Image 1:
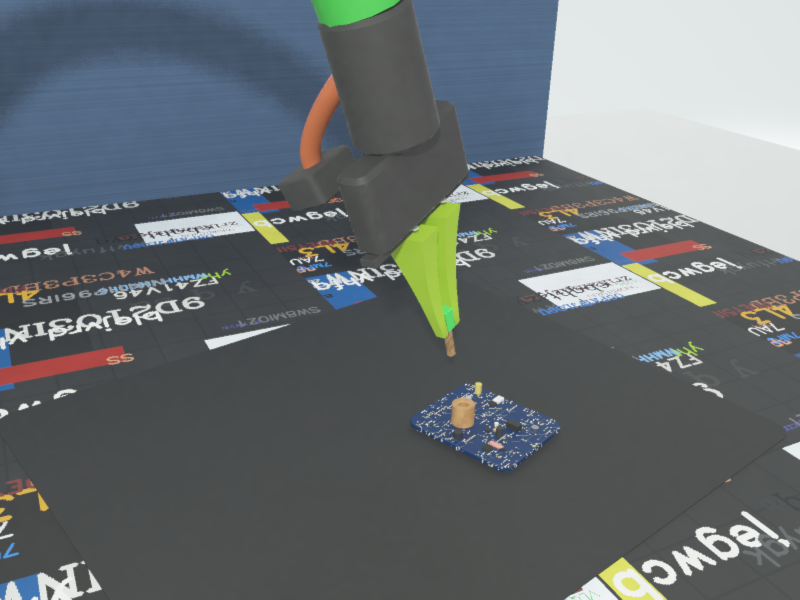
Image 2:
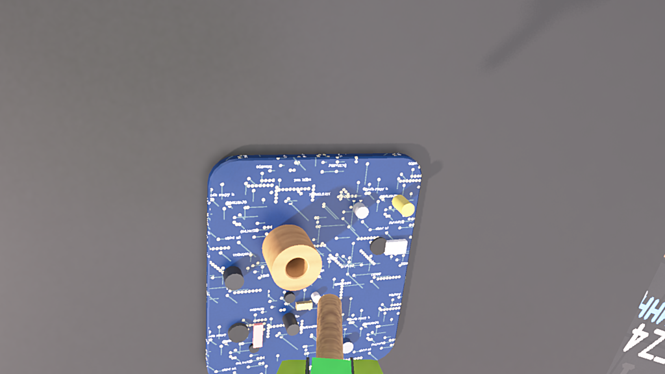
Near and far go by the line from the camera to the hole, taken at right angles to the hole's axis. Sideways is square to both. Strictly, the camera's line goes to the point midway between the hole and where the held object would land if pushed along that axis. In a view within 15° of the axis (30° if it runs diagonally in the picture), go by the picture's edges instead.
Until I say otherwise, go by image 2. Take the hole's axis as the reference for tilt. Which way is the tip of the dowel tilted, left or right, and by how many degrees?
Right, 16 degrees
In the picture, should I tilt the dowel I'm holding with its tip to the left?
Yes
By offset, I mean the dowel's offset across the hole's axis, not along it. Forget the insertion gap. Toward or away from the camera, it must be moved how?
Away from the camera
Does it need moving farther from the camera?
Yes.
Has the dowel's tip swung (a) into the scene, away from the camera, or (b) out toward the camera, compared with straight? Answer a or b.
a
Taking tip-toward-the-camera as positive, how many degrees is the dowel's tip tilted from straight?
-7 degrees
